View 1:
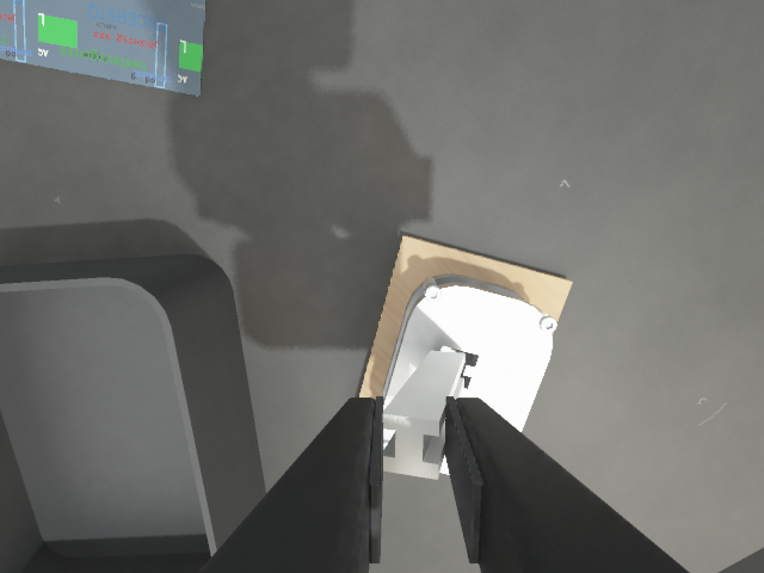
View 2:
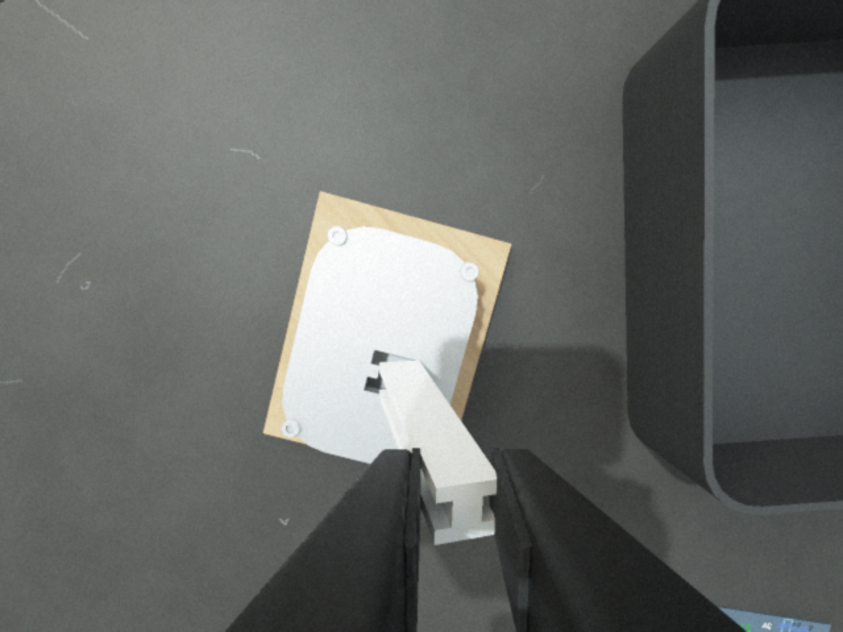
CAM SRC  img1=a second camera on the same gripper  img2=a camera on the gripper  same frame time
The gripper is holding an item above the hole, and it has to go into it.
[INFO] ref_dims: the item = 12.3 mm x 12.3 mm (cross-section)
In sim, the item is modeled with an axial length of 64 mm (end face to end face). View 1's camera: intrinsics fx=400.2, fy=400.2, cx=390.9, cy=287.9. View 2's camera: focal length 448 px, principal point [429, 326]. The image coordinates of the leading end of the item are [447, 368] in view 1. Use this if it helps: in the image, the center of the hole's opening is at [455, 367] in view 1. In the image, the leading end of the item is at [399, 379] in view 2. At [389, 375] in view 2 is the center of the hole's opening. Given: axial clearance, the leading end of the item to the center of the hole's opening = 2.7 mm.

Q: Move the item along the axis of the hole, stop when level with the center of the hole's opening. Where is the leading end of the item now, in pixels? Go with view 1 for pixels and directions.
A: [446, 365]

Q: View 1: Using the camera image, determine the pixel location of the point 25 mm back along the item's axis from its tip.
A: [436, 389]

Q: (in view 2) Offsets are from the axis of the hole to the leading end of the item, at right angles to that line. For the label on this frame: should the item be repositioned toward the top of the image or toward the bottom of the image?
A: Top

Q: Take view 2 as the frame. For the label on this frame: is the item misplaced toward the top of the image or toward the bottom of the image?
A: Bottom

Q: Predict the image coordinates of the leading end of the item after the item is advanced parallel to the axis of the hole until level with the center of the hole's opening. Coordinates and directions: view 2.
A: [399, 377]

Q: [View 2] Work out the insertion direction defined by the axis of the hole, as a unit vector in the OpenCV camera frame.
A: [-0.02, -0.11, 0.99]

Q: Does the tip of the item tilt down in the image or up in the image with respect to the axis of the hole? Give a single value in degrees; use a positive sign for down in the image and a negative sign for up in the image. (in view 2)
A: -10

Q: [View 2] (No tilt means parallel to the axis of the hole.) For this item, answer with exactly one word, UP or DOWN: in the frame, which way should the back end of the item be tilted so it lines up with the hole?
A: UP

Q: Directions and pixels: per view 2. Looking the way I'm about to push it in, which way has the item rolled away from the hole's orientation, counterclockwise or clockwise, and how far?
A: Counterclockwise, 15°.

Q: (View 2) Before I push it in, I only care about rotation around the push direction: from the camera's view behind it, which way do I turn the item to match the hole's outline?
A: Clockwise

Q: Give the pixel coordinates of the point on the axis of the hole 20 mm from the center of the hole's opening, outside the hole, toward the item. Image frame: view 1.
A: [463, 394]

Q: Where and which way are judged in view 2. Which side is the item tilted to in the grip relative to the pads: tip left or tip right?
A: left

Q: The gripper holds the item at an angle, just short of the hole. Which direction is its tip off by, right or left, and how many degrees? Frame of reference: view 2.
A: Left, 14 degrees

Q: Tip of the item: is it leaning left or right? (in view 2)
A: Left.

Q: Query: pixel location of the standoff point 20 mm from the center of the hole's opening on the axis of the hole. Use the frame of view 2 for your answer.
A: [384, 391]

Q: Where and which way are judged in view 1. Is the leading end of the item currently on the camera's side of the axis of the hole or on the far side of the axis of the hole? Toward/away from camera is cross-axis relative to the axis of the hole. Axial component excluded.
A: camera's side

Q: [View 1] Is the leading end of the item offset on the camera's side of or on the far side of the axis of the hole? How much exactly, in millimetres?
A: 2 mm to the camera's side

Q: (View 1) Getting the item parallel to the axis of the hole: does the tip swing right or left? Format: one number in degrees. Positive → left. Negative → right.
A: 10

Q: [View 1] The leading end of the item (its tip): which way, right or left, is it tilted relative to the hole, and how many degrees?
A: Right, 10°

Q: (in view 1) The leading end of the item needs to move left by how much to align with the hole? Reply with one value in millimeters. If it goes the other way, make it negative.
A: -3

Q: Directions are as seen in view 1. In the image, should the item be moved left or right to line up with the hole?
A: Right
